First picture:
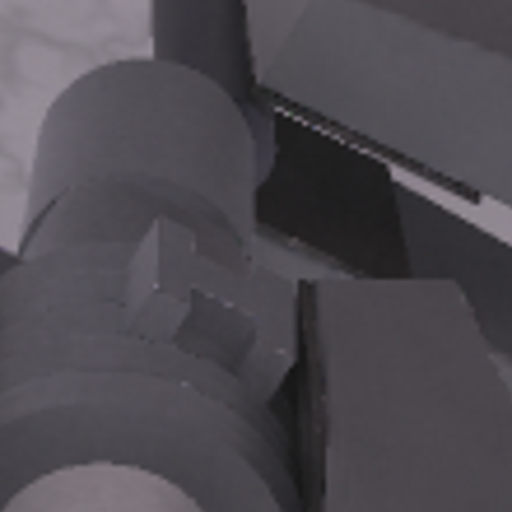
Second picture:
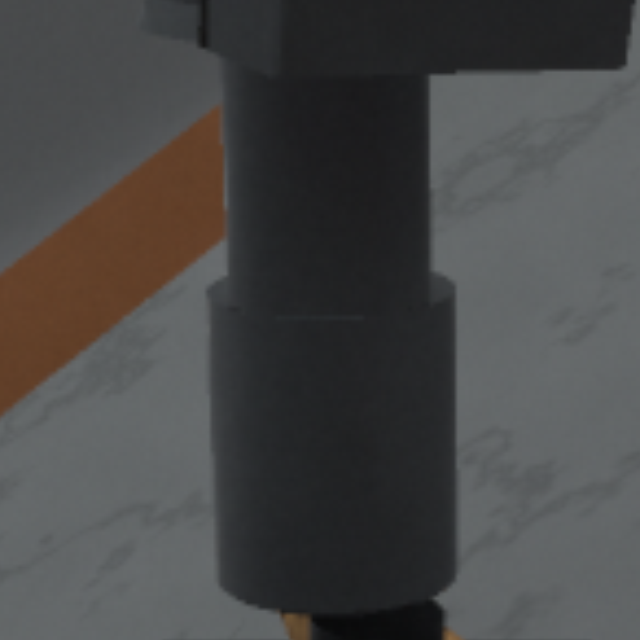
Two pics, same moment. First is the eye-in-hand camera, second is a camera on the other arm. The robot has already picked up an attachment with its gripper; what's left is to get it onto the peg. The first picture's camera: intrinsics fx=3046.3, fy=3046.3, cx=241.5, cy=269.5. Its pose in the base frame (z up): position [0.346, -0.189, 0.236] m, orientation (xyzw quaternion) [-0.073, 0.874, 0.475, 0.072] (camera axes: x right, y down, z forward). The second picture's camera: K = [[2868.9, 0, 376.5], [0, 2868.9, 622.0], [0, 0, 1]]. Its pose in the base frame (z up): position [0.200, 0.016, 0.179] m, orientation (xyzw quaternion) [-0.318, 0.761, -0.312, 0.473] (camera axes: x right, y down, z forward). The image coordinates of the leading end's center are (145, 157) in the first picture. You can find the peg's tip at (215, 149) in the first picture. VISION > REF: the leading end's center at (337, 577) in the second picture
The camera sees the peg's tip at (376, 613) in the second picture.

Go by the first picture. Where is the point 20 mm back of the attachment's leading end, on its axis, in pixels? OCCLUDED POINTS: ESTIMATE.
(131, 292)
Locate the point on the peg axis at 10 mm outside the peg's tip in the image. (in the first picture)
(220, 215)
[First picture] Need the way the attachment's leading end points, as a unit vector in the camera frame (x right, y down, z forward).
[0.01, -0.46, 0.89]
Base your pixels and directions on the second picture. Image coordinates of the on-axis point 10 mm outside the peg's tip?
(376, 459)
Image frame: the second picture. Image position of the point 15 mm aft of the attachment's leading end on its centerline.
(331, 344)
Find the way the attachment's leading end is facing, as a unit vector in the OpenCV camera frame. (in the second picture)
[0.02, 0.94, 0.34]
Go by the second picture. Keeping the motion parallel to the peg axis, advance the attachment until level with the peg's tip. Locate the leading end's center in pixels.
(337, 588)
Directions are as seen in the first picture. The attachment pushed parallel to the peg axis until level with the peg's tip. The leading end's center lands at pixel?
(145, 152)
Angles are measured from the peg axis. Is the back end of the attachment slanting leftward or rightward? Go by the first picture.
It slants leftward.
